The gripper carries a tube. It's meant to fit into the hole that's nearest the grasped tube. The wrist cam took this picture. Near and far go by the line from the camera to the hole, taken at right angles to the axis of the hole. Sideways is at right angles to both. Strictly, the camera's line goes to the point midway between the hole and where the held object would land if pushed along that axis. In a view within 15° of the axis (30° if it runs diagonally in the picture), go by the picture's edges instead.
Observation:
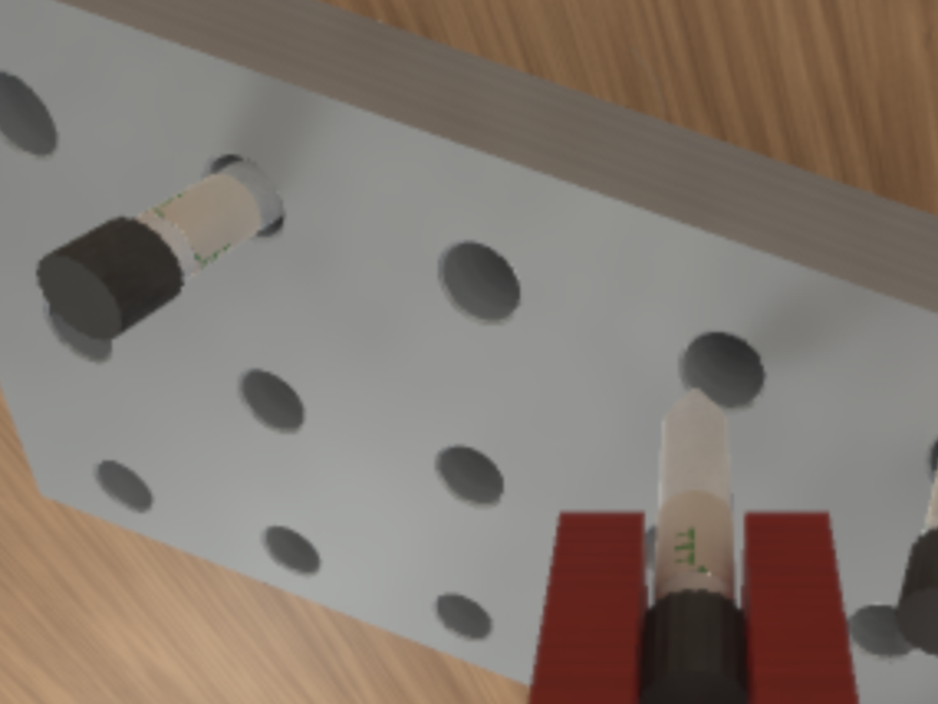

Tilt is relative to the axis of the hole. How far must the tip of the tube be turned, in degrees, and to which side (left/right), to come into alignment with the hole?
16 degrees, right
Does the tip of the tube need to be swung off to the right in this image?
Yes.
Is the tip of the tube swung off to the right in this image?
No.
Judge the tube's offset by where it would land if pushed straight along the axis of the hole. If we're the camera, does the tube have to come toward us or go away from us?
toward us
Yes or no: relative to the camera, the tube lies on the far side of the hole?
Yes
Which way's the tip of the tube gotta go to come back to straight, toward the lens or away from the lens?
Toward
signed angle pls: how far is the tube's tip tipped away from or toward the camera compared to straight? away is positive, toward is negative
+8°
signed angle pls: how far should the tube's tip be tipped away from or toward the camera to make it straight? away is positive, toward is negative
-8°
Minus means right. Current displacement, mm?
2 mm
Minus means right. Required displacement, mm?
-2 mm
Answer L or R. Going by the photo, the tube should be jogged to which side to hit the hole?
R
